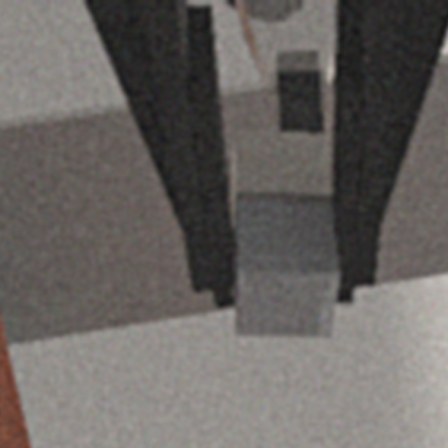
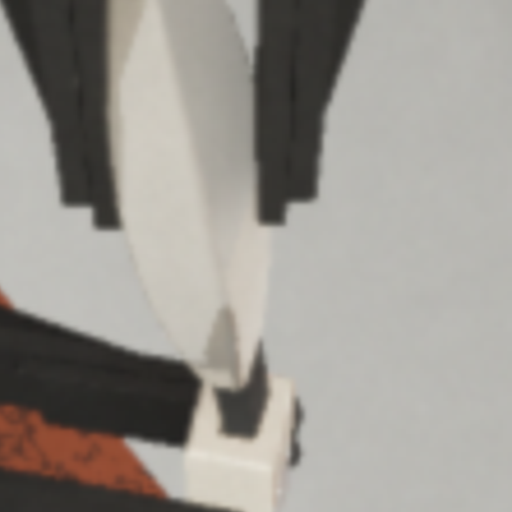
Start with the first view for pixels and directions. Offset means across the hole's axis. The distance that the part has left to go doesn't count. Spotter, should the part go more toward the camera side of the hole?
Yes

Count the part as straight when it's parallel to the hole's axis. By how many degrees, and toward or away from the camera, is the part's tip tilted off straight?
8.3 degrees, away from the camera.

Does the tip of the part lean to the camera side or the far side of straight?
It leans to the far side, by 8.3°.

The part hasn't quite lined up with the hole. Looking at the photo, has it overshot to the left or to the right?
It has overshot to the right.
